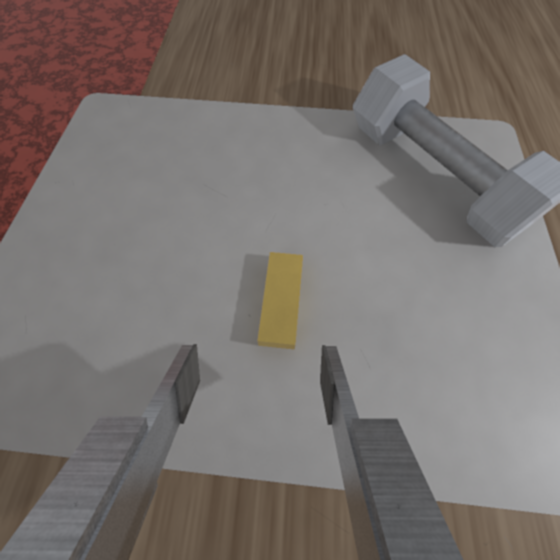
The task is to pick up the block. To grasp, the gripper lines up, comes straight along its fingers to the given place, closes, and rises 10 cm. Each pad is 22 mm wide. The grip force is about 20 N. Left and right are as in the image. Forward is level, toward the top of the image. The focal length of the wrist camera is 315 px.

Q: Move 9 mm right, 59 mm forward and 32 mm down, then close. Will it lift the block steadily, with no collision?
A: Yes.
